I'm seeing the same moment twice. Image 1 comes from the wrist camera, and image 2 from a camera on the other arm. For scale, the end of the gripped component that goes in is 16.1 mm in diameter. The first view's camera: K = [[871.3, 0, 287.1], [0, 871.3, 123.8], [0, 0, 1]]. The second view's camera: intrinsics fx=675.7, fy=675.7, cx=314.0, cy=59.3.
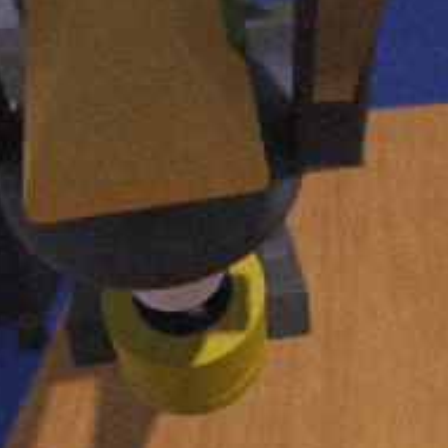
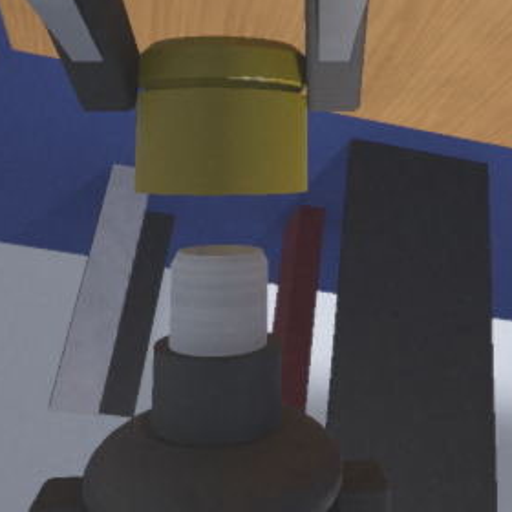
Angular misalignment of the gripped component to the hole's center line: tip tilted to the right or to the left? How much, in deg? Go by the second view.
0°
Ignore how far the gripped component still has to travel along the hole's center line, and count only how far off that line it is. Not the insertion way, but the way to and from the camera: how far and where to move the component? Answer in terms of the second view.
1.9 mm closer to the camera
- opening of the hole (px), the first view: [183, 289]
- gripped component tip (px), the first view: [177, 272]
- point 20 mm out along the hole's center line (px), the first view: [171, 229]
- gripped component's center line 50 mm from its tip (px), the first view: [137, 67]
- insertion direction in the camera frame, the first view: [-0.01, 0.62, 0.79]
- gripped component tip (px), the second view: [220, 250]
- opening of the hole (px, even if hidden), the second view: [221, 190]
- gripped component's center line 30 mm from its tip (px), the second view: [216, 441]
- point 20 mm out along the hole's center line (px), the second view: [219, 315]
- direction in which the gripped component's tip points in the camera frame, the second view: [0.00, -0.99, 0.14]
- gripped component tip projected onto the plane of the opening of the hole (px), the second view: [221, 190]
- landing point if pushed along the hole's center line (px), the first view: [182, 299]
